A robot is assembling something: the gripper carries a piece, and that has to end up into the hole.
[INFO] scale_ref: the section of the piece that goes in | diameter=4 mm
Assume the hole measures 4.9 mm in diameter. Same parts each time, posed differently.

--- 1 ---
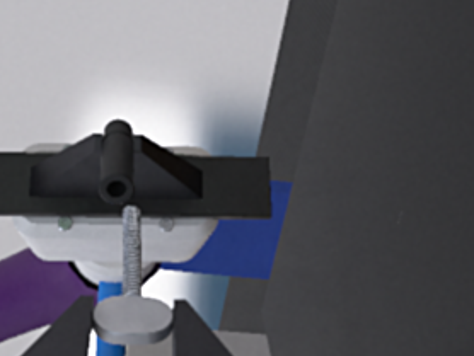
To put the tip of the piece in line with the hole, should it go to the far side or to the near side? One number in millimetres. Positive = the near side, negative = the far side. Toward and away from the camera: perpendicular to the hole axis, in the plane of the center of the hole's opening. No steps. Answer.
0

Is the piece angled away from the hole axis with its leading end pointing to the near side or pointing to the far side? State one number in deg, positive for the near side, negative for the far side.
0.0
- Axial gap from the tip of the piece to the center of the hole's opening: 11 mm

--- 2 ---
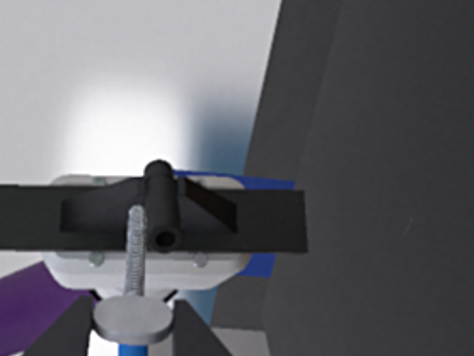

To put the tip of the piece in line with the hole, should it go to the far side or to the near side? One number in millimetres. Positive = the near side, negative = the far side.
-8

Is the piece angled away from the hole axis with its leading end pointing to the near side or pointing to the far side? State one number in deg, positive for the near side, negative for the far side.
-0.8
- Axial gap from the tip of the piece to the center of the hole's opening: 0 mm

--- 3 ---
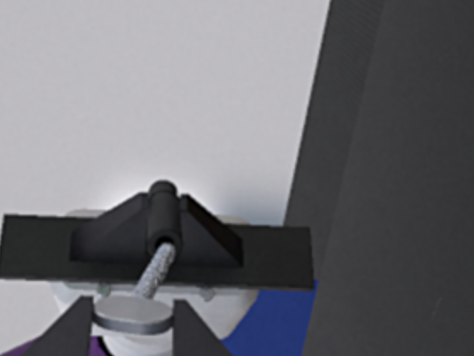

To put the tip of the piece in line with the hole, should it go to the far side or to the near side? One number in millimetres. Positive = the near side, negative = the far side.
-2

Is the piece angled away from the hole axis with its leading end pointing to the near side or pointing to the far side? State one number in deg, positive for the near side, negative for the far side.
-9.5
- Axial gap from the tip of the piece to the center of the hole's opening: 7 mm

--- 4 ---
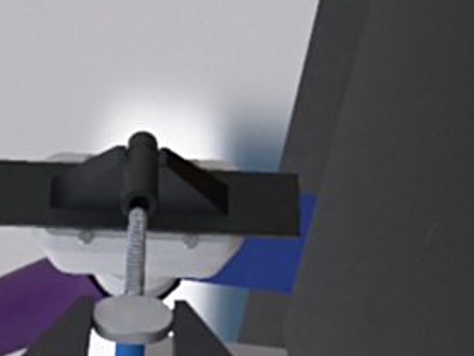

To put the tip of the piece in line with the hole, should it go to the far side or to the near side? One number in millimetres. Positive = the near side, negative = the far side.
1

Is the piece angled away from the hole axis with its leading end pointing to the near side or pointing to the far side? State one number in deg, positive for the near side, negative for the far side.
-0.8
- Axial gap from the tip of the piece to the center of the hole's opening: 3 mm

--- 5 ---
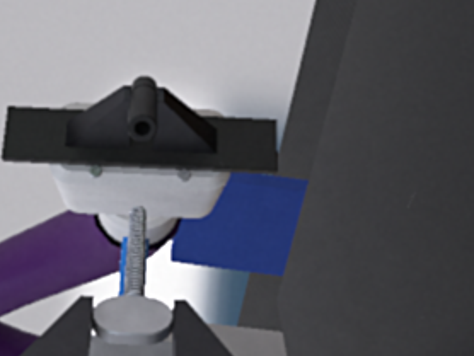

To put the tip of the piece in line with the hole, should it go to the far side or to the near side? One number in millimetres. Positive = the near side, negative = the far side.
0

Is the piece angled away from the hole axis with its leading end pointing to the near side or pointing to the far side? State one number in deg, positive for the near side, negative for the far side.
0.0
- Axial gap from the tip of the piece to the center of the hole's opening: 45 mm

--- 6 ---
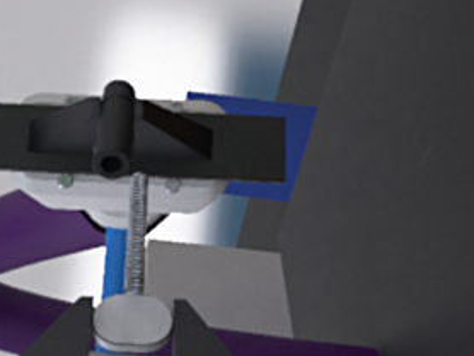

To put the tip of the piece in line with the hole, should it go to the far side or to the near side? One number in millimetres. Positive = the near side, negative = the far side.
2

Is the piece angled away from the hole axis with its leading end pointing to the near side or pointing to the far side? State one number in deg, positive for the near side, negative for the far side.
10.1
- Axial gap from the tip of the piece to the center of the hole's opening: 2 mm

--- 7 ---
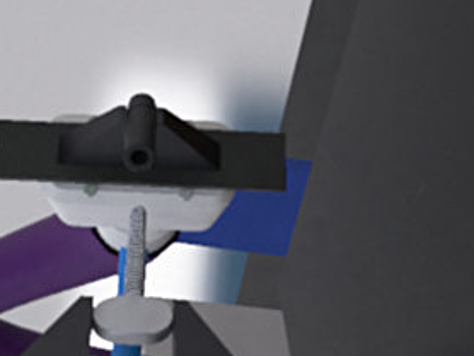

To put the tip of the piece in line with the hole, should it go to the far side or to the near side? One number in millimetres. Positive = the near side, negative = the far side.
0

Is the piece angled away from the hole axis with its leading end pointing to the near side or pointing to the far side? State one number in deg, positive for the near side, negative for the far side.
-2.1
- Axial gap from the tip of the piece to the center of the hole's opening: 25 mm

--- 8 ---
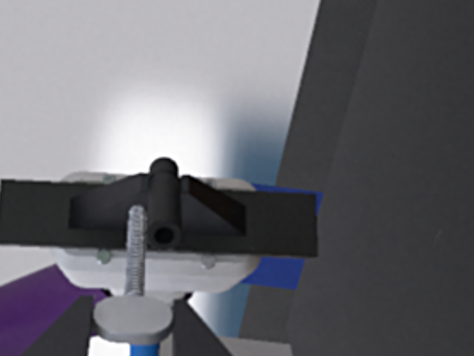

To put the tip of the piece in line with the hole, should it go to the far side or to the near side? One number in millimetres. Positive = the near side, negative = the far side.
-7

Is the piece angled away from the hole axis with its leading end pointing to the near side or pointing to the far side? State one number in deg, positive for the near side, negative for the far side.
0.1
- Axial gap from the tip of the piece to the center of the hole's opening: 0 mm
